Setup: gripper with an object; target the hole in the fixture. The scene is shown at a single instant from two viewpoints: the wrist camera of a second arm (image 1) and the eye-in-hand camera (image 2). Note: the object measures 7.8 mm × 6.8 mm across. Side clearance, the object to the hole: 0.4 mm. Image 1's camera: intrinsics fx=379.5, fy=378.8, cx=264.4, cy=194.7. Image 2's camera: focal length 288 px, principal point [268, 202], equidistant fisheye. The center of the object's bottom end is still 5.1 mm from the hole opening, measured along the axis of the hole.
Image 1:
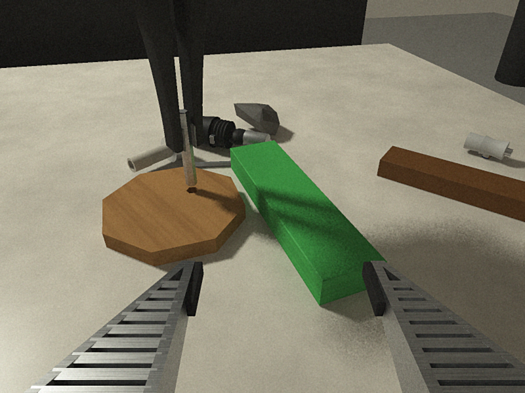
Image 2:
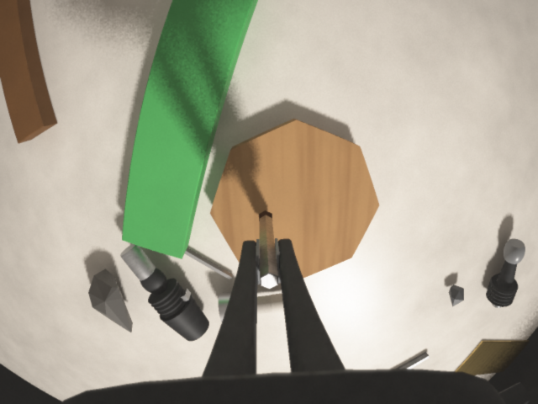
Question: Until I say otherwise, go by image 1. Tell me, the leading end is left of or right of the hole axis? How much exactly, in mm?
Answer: 0.0 mm
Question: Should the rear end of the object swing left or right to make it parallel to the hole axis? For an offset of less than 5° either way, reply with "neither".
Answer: neither
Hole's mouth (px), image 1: [192, 190]
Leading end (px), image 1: [191, 183]
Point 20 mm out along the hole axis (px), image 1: [189, 165]
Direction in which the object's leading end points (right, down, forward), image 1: [0.00, 0.82, 0.57]
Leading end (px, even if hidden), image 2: [265, 221]
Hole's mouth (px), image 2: [265, 217]
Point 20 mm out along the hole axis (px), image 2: [266, 234]
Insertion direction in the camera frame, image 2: [-0.03, -0.35, 0.93]
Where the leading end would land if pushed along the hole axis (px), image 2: [265, 217]
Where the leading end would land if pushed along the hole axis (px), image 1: [192, 190]
